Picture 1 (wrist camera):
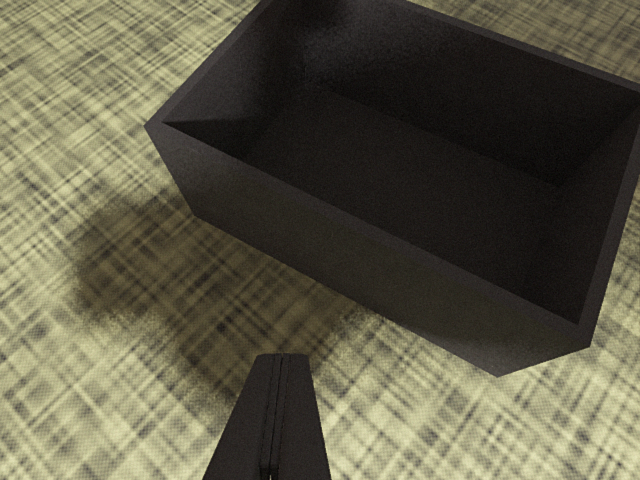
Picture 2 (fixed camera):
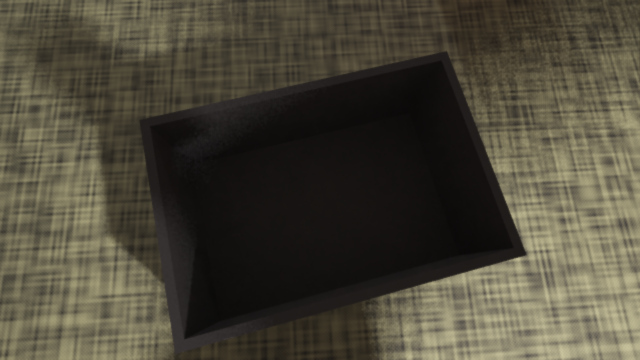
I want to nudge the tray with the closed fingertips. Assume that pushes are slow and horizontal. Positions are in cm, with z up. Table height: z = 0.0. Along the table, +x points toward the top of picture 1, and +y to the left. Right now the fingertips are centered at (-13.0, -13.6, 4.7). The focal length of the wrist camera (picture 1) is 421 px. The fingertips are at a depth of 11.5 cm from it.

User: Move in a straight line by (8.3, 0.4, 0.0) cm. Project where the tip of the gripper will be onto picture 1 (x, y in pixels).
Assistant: (281, 120)

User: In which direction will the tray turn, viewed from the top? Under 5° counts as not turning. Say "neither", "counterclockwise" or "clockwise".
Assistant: clockwise

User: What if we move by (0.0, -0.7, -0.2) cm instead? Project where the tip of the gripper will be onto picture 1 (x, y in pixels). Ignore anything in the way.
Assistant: (307, 360)

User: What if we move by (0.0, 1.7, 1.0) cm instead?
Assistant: (211, 352)

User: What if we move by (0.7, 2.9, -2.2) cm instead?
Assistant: (202, 348)

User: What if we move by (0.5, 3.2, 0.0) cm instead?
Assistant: (168, 340)

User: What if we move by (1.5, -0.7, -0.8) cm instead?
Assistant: (309, 314)

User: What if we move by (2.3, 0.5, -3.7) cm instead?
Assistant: (279, 314)

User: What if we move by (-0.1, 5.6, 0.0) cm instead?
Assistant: (76, 361)
